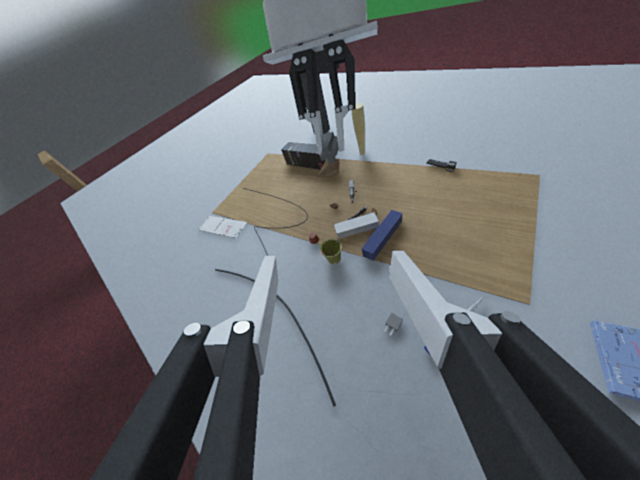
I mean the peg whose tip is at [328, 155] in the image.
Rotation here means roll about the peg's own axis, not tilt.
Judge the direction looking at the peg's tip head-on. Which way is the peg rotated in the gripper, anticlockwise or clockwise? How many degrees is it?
Anticlockwise, 14°
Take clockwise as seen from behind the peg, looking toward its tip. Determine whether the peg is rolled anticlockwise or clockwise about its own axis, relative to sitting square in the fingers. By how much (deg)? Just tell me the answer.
Clockwise, 14°
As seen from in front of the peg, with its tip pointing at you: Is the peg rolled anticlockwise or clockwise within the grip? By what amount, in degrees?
Anticlockwise, 14°
